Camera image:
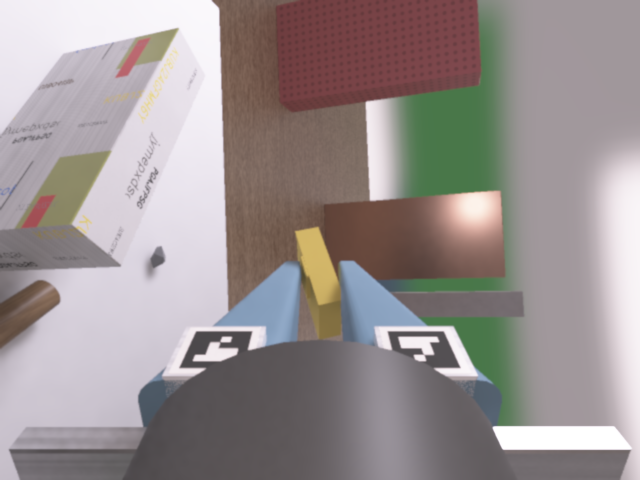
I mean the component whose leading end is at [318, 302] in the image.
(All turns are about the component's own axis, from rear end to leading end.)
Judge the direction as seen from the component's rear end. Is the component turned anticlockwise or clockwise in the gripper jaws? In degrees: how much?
15° anticlockwise

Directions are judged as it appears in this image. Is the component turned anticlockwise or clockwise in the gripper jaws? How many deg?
15° anticlockwise

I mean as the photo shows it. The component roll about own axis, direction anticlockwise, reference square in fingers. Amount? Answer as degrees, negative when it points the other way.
15

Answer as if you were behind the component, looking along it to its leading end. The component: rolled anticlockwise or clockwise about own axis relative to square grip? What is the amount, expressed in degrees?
15° anticlockwise
